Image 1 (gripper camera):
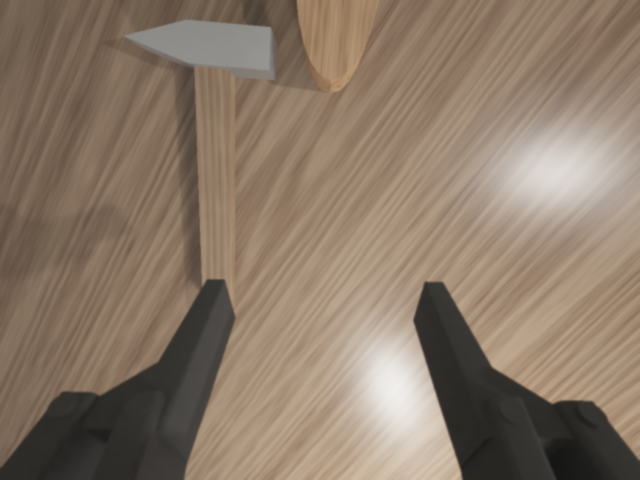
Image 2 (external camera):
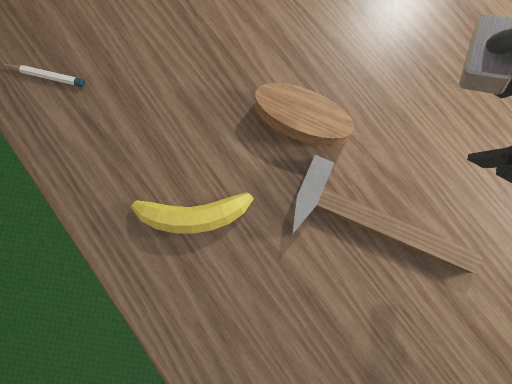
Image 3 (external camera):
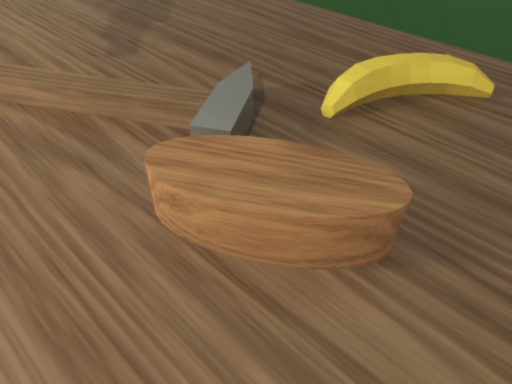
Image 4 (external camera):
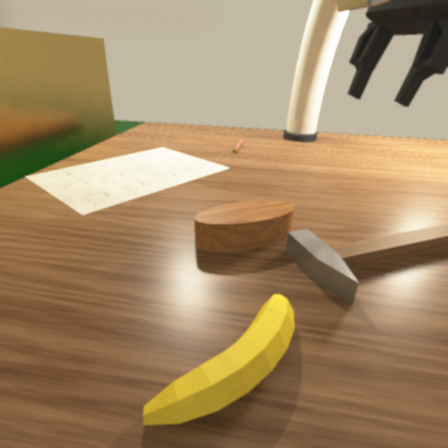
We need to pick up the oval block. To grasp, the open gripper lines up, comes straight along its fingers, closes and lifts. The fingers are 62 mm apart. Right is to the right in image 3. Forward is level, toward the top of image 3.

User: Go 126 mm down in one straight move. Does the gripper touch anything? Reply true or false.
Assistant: false
